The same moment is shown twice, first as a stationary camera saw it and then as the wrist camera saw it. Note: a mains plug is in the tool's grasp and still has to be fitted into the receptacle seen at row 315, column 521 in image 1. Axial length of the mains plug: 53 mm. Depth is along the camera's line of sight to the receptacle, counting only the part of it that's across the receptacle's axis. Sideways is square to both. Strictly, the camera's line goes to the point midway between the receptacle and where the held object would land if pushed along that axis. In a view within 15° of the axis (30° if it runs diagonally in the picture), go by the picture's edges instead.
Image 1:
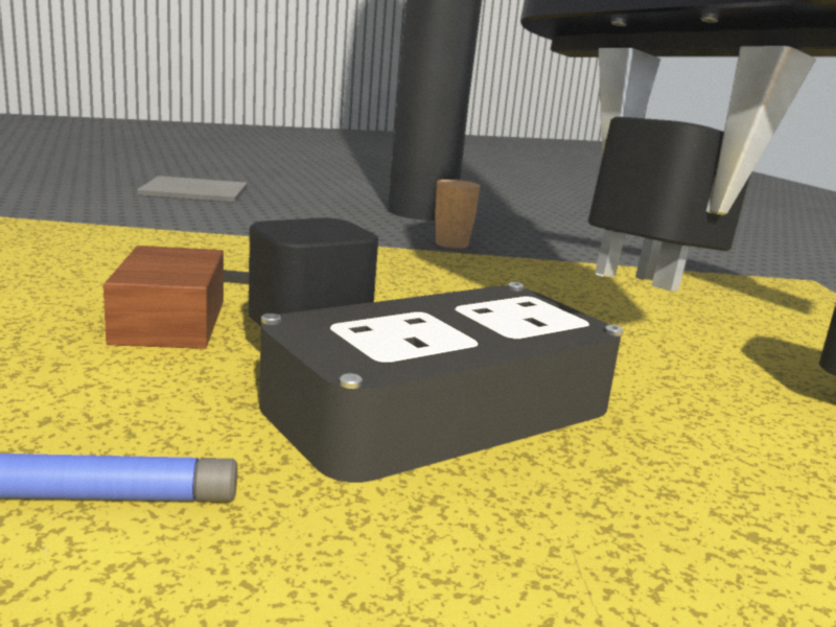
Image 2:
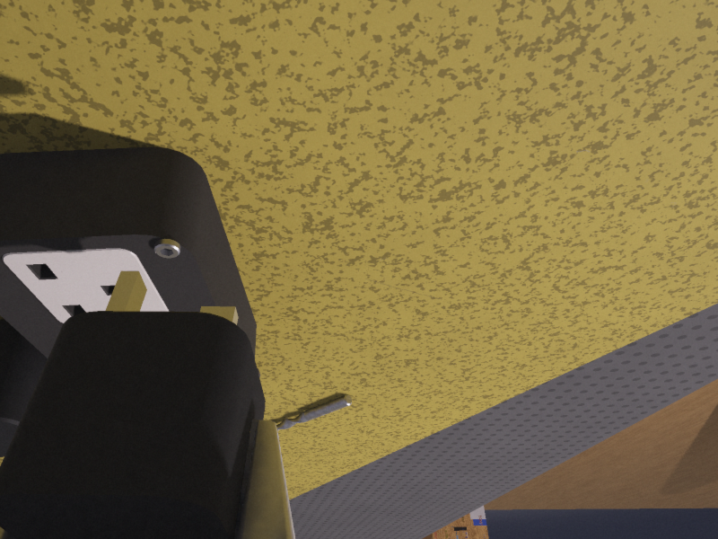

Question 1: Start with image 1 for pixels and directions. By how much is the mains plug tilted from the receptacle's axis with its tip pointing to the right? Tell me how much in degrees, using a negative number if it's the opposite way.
-3
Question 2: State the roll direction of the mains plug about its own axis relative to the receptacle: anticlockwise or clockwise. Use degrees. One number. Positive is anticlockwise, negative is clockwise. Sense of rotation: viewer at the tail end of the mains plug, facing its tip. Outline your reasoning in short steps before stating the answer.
Across its tip, its midline runs from [620, 276] to [674, 291]
Matched to the receptacle, that would run from [620, 276] to [674, 291]
So it's rolled about 0°
Answer: 0
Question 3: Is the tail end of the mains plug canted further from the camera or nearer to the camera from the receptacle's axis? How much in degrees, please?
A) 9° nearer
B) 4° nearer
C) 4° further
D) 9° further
D
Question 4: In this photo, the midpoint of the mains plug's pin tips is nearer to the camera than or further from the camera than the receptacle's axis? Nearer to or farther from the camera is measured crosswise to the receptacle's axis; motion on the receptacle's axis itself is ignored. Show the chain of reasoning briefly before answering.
Image 1: tip at [646, 284], receptacle at [521, 315]
Image 2: tip at [188, 309], receptacle at [93, 291]
Let g be the gap along the axis, d the offset away from image 1's camera, and s the offset to the right in image 1
s ≈ 41.3 mm
In image 1 it looks 16.6 mm out along the axis: 0.95 g + 0.32 d - 0.02 s = 16.6
In image 2 it looks 20.9 mm across the axis (right is positive): -0.93 d + 0.37 s = 20.9
Solving: g = 20.4 mm, d = -6.0 mm
Answer: Nearer
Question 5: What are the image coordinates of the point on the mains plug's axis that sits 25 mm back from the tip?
[664, 212]
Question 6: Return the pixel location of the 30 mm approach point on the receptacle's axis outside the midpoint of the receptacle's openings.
[532, 236]
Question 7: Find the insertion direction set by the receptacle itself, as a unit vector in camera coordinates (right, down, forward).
[-0.09, 0.94, 0.33]
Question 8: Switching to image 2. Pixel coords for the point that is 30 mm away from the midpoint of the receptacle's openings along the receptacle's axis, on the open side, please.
[70, 391]
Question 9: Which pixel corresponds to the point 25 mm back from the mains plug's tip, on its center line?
[162, 405]
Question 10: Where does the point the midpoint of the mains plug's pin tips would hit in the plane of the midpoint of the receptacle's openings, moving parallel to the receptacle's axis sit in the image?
[197, 238]
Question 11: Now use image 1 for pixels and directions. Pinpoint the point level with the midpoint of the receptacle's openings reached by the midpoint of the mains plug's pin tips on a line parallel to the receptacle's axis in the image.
[636, 339]
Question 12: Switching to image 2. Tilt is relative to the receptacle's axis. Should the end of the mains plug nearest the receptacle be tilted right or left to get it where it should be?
left
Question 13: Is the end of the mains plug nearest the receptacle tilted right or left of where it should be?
right
